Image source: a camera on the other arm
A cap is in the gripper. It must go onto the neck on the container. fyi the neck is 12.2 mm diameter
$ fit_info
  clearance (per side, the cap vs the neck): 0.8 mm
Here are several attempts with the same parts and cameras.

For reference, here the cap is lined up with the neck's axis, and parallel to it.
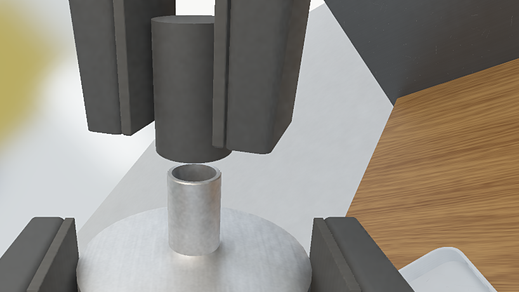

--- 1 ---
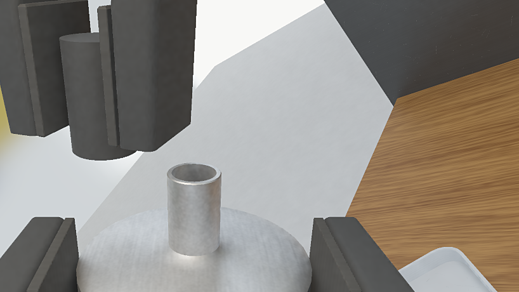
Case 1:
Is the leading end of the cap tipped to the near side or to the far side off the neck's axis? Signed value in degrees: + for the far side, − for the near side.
0

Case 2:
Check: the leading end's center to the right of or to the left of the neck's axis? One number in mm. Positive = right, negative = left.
-20.2

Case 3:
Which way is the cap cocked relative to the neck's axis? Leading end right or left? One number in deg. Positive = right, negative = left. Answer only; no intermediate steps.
0

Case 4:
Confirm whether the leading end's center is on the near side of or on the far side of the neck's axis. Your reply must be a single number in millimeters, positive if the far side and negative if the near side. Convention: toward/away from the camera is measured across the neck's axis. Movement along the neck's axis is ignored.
16.9
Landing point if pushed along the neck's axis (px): (106, 149)
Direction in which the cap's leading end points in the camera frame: [0.00, 0.91, 0.42]

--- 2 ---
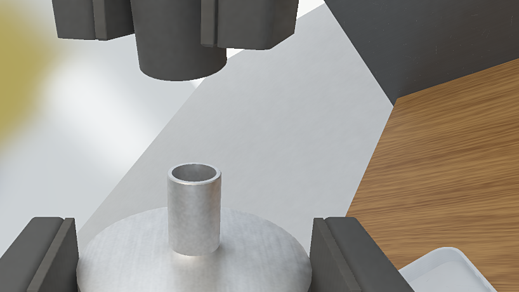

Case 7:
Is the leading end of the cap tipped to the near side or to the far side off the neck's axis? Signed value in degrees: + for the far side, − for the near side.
11

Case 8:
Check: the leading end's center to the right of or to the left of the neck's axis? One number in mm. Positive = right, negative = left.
-2.1

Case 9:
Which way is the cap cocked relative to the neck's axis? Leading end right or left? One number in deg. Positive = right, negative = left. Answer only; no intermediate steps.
4

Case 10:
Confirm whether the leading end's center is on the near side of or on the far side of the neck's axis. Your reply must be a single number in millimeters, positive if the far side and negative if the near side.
-4.9
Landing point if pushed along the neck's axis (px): (184, 181)
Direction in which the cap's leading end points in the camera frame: [0.06, 0.81, 0.58]

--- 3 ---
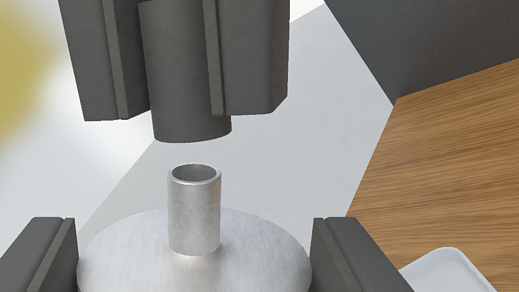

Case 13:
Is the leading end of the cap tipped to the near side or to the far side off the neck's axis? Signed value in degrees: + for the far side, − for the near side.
-7

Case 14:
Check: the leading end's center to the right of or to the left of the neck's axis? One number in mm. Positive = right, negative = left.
-0.2

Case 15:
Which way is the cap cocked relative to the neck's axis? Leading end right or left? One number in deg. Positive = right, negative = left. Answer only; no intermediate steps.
5

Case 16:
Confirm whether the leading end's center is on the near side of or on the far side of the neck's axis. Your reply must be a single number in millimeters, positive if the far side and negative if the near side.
-0.2
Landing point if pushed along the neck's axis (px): (193, 172)
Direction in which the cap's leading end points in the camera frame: [0.09, 0.95, 0.29]

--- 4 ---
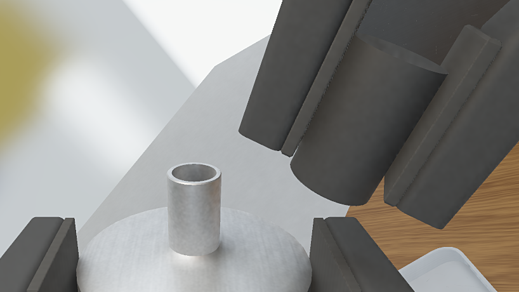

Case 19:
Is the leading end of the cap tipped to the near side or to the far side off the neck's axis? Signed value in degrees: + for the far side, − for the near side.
4

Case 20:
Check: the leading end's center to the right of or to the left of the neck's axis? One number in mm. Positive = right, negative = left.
27.9

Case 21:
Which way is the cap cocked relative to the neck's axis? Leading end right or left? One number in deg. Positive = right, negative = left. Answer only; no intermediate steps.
-19

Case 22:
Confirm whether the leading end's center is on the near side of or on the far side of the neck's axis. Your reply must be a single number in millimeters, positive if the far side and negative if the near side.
-7.0
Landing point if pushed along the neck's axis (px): (326, 194)
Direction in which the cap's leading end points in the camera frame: [-0.32, 0.81, 0.49]

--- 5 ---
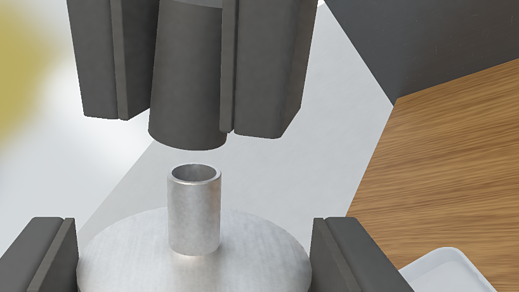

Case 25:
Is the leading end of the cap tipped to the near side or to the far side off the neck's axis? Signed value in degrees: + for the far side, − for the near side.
3

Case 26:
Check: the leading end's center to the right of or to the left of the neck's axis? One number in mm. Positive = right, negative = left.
-1.5

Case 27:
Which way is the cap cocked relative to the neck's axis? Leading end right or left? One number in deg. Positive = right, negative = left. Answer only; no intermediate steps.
-7

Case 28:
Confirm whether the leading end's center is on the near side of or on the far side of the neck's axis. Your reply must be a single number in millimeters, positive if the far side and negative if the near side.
-1.2
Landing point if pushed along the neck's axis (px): (187, 174)
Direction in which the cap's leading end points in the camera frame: [-0.13, 0.88, 0.45]

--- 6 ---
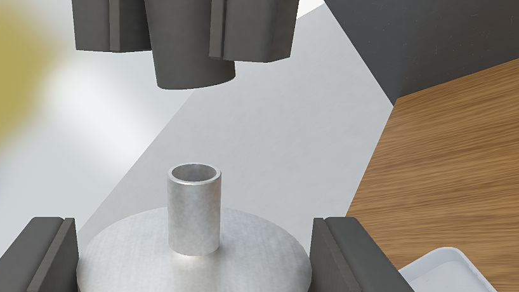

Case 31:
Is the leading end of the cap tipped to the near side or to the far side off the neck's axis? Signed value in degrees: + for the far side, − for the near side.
-3

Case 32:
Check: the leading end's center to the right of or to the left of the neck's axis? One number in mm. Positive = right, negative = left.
0.5

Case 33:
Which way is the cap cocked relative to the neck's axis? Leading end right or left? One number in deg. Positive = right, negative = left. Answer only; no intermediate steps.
7

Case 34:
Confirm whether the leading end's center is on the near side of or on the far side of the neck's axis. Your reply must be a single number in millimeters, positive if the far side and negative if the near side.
3.4
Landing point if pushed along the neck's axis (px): (196, 166)
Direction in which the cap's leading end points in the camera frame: [0.12, 0.92, 0.37]

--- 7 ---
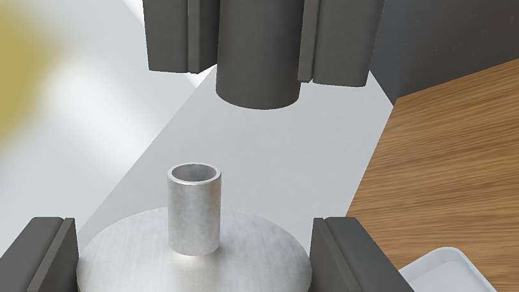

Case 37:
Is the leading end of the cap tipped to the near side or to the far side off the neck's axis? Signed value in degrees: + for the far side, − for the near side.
9

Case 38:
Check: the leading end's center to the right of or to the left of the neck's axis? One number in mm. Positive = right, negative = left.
12.7

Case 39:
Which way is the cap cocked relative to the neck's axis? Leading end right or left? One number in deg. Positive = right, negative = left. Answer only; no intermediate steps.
-2

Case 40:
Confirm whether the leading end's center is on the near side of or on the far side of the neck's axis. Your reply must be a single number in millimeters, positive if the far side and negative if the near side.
-1.6
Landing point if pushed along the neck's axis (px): (252, 176)
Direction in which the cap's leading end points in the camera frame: [-0.03, 0.84, 0.55]
